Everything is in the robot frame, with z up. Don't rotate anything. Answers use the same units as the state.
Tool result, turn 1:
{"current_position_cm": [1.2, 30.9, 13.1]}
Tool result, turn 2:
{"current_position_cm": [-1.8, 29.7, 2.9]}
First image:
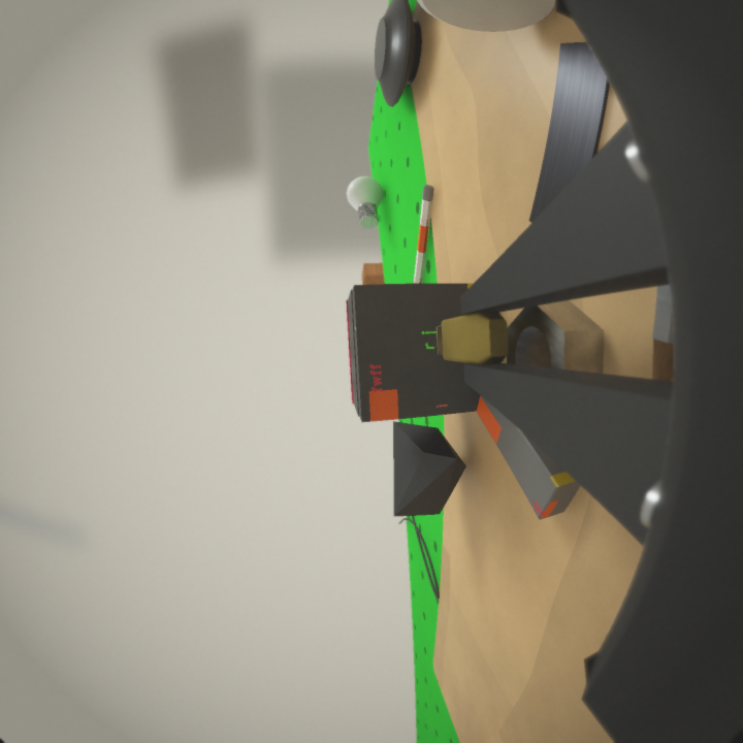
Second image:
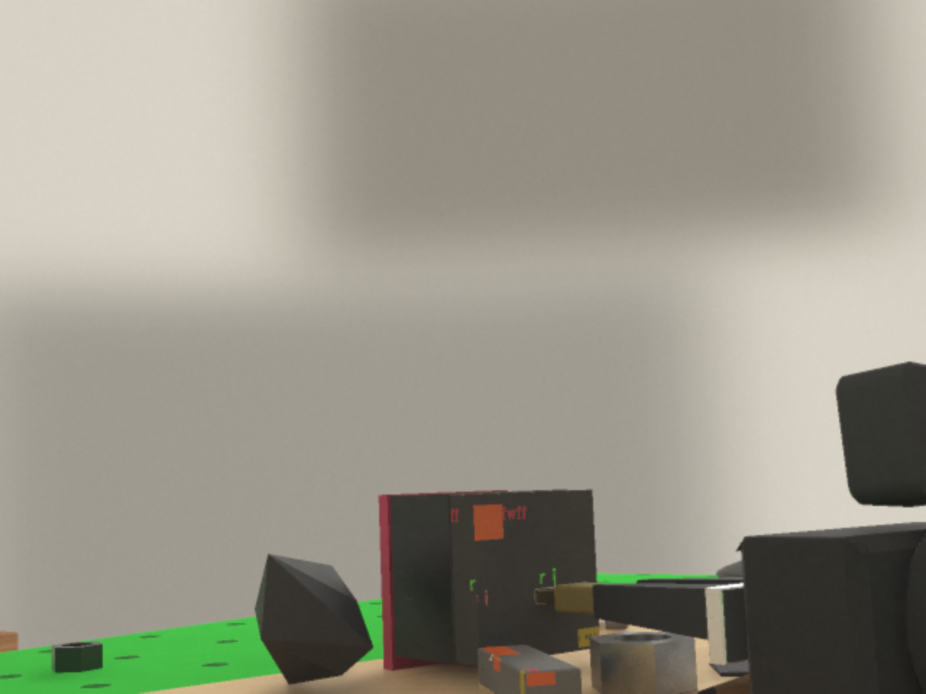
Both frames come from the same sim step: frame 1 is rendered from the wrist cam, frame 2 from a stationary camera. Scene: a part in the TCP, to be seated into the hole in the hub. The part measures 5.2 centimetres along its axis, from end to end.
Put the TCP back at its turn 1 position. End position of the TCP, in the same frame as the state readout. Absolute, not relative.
[1.2, 30.9, 13.1]
